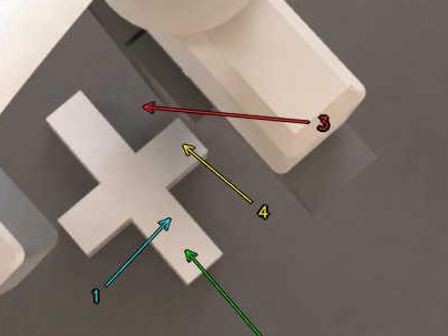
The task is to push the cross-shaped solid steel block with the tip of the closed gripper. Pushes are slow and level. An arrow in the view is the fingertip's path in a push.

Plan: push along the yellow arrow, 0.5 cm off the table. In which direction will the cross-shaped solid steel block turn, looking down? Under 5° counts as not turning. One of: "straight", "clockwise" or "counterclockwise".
counterclockwise
